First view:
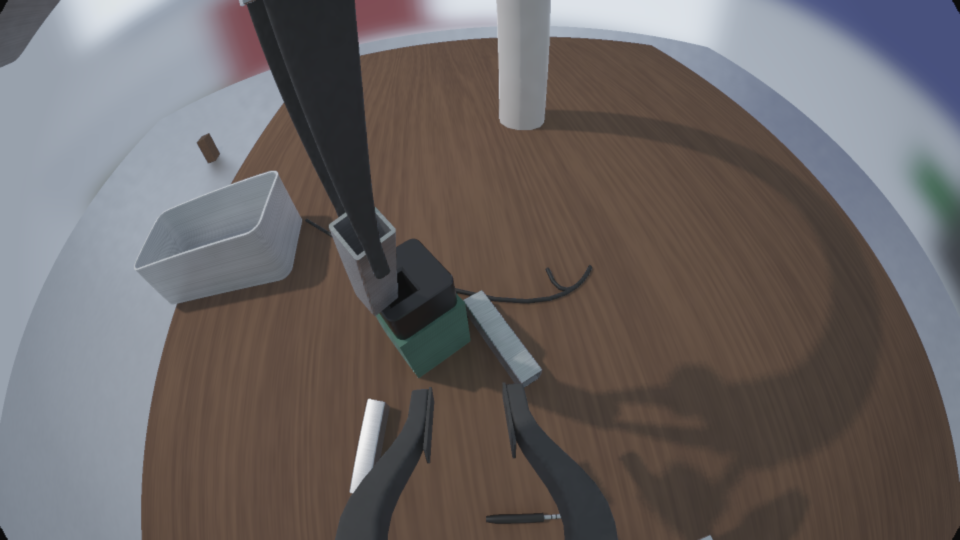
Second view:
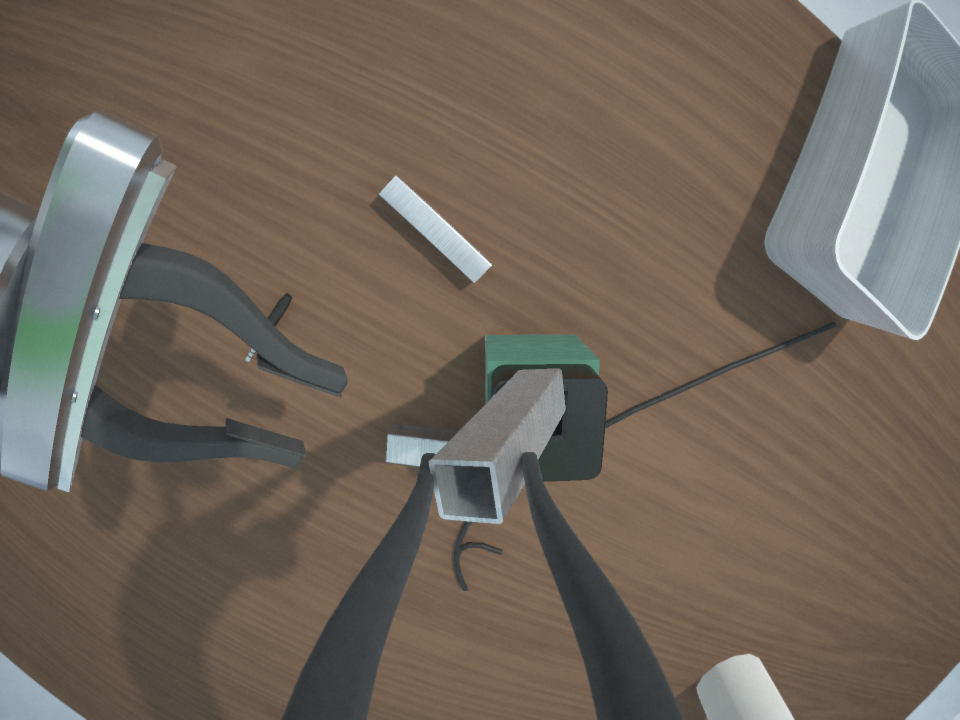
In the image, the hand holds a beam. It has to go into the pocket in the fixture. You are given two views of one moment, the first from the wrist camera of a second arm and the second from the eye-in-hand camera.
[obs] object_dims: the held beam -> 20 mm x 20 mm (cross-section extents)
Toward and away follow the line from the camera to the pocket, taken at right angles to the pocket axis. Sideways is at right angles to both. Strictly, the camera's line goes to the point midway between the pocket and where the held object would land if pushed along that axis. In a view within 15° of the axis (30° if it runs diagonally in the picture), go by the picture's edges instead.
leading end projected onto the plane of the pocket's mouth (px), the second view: (540, 387)
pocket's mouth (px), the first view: (395, 287)
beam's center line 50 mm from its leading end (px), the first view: (369, 264)
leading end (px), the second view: (541, 391)
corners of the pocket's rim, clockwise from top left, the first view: (375, 285), (401, 269), (417, 288), (390, 306)
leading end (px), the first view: (376, 295)

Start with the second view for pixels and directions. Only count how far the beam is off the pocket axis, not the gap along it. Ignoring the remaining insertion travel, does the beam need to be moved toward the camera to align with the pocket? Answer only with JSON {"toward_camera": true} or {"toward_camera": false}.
{"toward_camera": false}

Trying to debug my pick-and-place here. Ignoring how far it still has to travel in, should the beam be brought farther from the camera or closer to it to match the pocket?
Farther

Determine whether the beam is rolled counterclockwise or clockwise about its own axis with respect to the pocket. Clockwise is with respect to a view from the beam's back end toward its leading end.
counterclockwise

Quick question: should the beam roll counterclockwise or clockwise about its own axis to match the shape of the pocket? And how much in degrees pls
clockwise, 8°
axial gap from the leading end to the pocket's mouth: 4.7 mm
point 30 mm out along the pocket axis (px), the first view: (383, 257)
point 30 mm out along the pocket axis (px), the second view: (549, 443)

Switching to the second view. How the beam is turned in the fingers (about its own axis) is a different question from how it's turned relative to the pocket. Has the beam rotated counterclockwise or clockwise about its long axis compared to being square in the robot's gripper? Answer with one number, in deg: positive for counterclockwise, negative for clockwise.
8
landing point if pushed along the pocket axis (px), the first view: (378, 299)

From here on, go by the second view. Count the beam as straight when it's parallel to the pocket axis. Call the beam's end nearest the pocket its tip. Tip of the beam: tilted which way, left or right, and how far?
20° to the right
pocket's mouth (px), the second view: (540, 416)
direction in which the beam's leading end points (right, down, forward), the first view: [-0.21, 0.36, 0.91]
